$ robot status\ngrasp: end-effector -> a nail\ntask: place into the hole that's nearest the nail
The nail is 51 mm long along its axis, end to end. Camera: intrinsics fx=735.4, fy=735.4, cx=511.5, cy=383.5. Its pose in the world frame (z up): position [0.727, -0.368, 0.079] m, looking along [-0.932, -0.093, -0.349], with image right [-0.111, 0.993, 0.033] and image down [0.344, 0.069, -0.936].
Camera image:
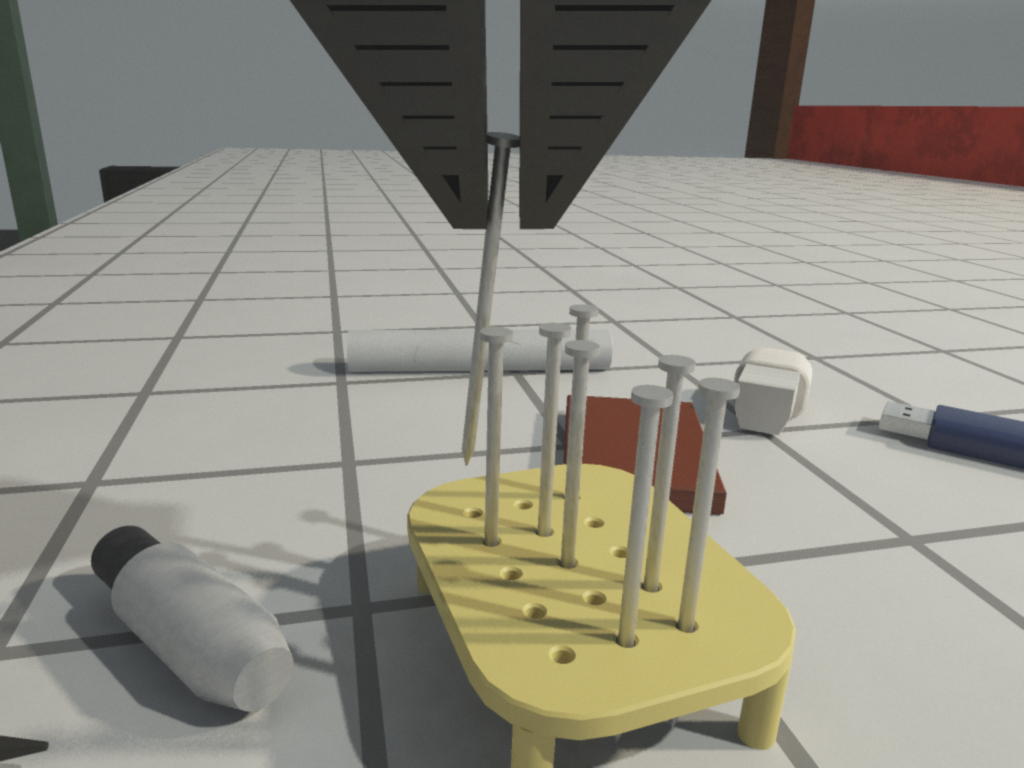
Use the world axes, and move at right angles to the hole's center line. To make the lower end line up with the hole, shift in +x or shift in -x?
-x

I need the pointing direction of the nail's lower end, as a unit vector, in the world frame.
[-0.12, -0.11, -0.99]

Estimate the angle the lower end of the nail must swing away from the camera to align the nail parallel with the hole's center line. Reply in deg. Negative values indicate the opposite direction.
-8

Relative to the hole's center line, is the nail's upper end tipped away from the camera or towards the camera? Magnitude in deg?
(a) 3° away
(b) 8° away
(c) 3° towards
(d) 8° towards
d

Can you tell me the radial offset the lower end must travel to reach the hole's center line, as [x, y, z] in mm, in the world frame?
[-0.7, 1.1, 0.0]

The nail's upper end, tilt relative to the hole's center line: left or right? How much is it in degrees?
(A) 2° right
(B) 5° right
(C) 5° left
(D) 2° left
B

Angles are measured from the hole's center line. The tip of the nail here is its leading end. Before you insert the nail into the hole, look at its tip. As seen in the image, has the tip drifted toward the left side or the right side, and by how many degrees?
The left side, 5 degrees

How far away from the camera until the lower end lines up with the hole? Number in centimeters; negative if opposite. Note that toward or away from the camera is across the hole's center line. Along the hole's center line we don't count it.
0.1

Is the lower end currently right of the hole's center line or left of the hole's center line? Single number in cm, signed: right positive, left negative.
-0.1

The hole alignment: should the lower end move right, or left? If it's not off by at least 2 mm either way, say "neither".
neither

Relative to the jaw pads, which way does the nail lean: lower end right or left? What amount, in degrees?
Left, 7°

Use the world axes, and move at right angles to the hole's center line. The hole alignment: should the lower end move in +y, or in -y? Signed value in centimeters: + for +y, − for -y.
0.1

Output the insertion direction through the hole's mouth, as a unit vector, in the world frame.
[0.00, 0.00, -1.00]

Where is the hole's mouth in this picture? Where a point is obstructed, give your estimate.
(473, 512)

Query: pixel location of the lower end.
(466, 465)

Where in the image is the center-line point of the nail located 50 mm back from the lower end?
(503, 140)

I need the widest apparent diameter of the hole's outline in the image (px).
15 px

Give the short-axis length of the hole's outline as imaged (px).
8 px

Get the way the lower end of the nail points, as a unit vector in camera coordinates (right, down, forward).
[-0.12, 0.87, 0.47]

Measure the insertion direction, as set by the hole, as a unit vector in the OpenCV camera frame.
[-0.03, 0.94, 0.35]

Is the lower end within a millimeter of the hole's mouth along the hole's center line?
No

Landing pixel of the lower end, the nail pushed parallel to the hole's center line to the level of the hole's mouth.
(465, 514)

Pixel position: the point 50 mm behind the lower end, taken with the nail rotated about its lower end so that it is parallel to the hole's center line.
(470, 131)

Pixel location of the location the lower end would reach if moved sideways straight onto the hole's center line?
(474, 464)
